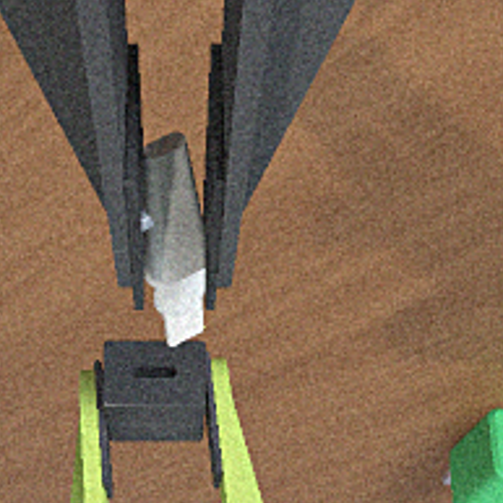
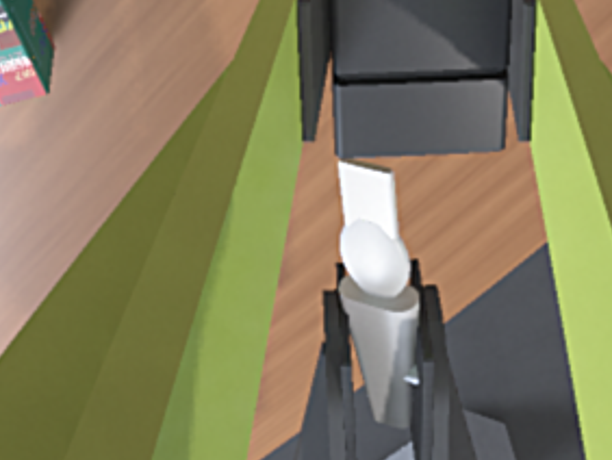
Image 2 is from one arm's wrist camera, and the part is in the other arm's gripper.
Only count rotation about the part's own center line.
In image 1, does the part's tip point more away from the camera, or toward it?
away

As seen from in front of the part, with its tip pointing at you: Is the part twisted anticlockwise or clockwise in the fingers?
clockwise
